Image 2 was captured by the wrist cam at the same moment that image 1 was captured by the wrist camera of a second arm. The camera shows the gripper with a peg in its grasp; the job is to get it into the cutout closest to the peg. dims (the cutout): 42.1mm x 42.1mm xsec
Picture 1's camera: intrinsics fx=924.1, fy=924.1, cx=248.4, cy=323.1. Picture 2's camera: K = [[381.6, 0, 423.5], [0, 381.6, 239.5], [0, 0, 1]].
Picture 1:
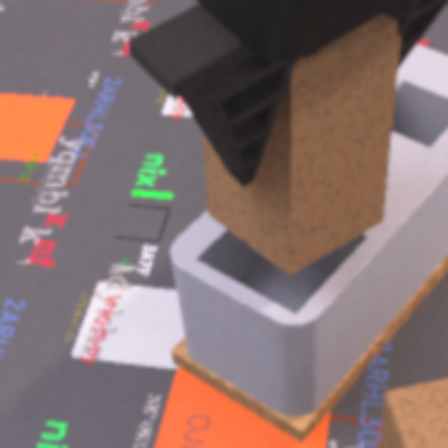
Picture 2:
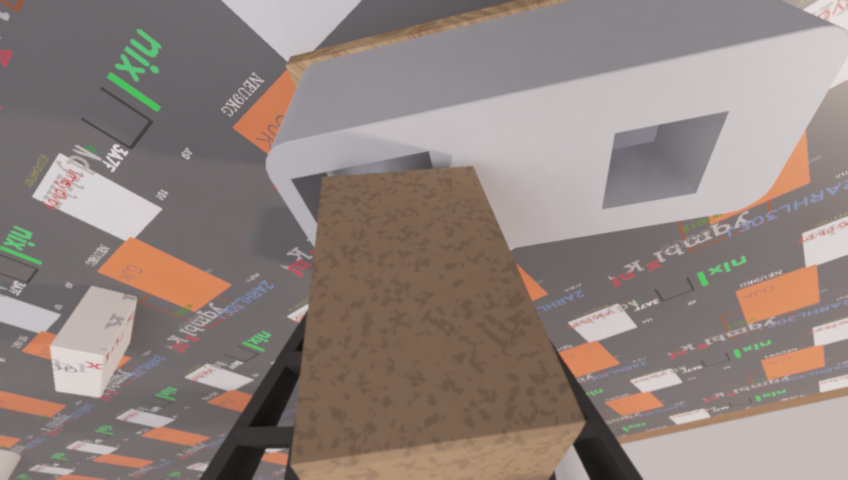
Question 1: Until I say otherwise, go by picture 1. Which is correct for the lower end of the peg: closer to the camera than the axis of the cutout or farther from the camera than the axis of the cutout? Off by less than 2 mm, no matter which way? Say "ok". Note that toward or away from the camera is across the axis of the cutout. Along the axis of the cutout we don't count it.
farther

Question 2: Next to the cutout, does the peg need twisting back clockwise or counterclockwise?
counterclockwise

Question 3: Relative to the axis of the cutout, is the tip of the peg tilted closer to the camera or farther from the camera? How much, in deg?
7° closer

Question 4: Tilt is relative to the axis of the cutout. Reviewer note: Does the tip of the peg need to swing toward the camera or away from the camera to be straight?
The tip needs to swing 7° away from the camera.

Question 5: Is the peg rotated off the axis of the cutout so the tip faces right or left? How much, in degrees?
1° left

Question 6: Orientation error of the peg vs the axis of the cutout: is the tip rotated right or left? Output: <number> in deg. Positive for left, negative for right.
+1
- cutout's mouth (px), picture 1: (282,247)
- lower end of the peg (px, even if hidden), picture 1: (295,220)
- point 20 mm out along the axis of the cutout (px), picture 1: (280,205)
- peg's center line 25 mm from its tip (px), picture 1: (296,158)
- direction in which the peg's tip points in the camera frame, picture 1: [0.02, 0.72, 0.69]
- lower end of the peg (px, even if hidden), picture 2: (402,226)
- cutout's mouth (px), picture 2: (379,216)
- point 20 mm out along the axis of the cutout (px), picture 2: (376,263)
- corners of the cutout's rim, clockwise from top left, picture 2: (290,179), (428,150), (452,247), (341,266)
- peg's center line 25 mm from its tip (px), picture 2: (410,286)
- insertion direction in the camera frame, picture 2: [-0.04, -0.73, 0.68]
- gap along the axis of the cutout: 6.7 mm
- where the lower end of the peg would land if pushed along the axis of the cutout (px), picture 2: (402,212)
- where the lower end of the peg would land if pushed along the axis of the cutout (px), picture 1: (295,234)

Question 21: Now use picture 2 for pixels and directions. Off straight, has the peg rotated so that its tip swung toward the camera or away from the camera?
Away from the camera

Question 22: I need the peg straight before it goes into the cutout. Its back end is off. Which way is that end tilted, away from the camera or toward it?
Toward the camera.
